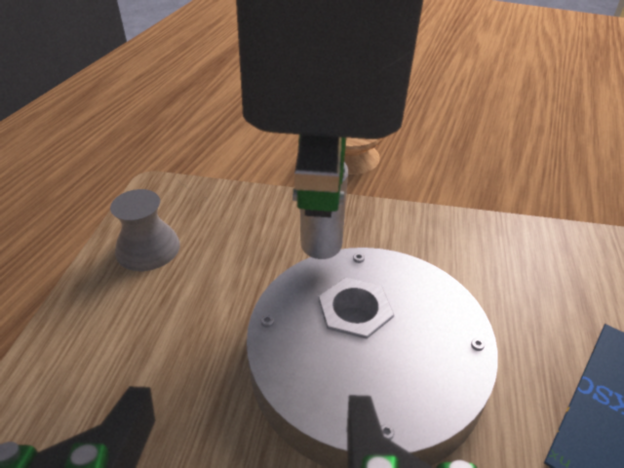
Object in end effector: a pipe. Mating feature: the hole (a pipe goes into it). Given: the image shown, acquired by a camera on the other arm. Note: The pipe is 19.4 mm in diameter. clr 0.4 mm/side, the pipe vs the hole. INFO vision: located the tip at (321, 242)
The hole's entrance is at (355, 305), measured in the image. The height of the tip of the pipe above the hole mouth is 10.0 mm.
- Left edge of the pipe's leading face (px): (300, 241)
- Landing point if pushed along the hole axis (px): (321, 257)
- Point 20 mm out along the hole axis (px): (358, 273)
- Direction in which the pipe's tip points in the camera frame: [-0.01, 0.64, 0.77]

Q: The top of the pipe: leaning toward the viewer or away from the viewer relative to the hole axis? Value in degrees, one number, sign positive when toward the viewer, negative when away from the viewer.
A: 8
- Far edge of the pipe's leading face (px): (322, 226)

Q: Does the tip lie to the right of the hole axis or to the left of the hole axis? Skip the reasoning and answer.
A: Left

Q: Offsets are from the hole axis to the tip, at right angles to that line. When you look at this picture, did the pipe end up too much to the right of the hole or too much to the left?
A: left

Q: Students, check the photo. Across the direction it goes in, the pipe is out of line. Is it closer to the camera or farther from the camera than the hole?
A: Farther

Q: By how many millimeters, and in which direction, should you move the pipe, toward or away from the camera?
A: 27.6 mm toward the camera
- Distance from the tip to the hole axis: 3.24 cm
